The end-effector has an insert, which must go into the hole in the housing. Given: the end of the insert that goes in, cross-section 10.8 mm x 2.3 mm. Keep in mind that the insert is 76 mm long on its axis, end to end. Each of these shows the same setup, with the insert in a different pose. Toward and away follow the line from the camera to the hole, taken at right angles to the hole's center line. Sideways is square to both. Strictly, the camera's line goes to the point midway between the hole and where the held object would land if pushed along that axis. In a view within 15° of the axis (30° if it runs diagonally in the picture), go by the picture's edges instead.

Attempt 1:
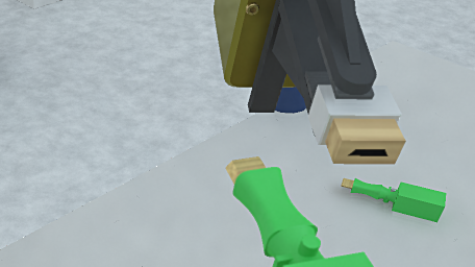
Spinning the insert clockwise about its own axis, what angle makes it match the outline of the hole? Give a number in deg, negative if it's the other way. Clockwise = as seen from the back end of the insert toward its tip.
0

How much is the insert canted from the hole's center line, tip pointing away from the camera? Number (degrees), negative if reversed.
-6

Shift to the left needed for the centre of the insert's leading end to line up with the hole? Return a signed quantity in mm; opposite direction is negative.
-30.6

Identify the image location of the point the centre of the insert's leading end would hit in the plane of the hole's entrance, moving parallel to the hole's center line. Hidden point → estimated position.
(242, 152)

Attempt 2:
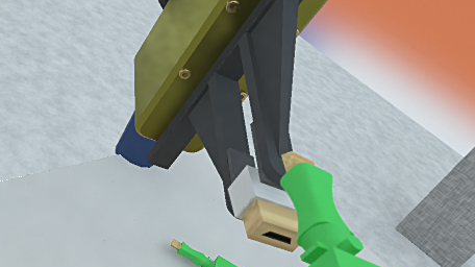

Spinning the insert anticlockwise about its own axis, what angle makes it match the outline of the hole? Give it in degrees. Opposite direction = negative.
4

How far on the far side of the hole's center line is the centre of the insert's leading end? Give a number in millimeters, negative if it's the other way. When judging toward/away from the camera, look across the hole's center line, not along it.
-28.5

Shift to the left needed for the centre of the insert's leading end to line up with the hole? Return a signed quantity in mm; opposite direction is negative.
12.5

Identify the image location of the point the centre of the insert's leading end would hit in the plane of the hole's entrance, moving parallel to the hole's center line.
(299, 158)

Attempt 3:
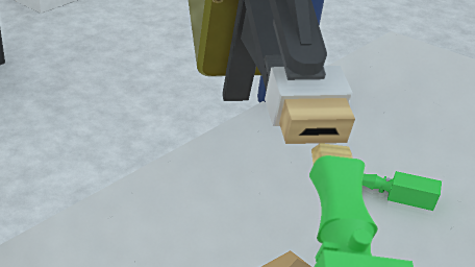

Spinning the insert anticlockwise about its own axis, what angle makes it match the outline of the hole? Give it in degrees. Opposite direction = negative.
5

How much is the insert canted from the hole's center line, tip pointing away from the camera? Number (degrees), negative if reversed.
0

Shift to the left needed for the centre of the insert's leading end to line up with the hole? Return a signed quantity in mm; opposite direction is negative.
1.6

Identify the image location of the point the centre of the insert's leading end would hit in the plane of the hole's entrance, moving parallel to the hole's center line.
(326, 130)

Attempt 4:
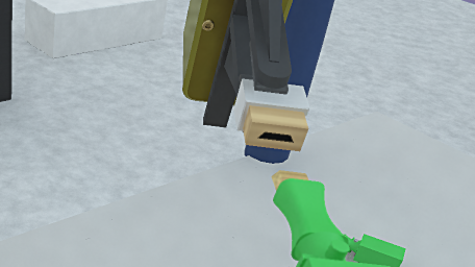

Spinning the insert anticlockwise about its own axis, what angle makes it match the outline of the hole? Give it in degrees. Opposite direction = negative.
4

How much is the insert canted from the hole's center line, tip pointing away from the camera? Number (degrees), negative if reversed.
-2

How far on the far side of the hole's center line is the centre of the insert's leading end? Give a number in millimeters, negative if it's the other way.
-1.0

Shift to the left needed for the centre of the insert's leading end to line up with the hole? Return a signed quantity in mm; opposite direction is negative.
1.6

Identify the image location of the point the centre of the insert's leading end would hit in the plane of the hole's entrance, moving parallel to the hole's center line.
(281, 132)

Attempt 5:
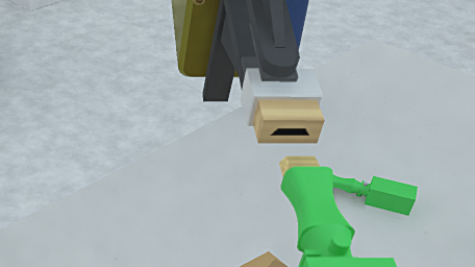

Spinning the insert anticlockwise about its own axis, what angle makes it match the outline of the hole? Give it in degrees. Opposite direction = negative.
0

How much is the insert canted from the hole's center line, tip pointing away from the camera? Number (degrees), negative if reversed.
0

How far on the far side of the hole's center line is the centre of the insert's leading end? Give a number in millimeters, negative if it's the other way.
0.0

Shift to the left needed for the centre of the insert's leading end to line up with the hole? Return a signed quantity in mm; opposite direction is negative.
0.0

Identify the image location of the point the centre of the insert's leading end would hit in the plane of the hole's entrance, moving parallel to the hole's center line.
(290, 131)
